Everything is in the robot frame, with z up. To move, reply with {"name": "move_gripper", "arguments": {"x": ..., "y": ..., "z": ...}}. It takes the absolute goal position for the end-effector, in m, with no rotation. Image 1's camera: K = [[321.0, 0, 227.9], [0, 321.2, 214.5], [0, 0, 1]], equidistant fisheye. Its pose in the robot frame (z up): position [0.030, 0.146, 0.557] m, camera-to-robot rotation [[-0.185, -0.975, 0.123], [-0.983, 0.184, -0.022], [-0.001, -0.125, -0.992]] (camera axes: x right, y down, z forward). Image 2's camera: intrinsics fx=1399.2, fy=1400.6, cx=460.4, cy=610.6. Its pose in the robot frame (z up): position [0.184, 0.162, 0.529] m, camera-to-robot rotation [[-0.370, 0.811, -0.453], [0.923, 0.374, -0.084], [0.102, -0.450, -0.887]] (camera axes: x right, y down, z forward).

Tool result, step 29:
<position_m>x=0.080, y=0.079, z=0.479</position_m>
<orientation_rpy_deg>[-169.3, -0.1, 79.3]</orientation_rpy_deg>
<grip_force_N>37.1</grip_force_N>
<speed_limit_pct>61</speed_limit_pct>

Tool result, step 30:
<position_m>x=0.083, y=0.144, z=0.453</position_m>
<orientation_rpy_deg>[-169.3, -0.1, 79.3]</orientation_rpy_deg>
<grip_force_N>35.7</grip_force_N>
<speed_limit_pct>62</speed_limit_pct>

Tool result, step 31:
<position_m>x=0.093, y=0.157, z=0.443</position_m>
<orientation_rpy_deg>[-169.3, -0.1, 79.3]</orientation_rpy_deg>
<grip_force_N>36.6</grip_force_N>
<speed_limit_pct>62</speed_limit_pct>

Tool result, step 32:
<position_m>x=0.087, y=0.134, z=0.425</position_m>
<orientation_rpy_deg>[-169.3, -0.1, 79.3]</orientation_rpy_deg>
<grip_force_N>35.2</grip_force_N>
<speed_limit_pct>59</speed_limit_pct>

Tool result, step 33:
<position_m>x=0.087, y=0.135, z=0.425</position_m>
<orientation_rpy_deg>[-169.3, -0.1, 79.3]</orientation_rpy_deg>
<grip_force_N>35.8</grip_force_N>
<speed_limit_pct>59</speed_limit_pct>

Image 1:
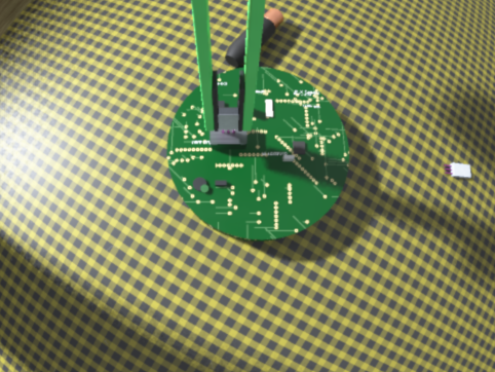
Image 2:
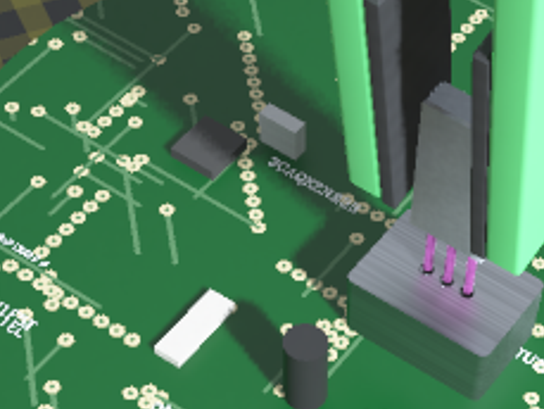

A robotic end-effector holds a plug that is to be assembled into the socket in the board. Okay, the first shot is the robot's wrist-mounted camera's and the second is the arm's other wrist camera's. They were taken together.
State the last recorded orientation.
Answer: [-169.3, -0.1, 79.3]
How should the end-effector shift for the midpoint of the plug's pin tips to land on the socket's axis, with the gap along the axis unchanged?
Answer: {"name": "move_gripper", "arguments": {"x": 0.087, "y": 0.135, "z": 0.425}}
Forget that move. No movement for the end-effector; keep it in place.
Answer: {"name": "move_gripper", "arguments": {"x": 0.087, "y": 0.135, "z": 0.425}}
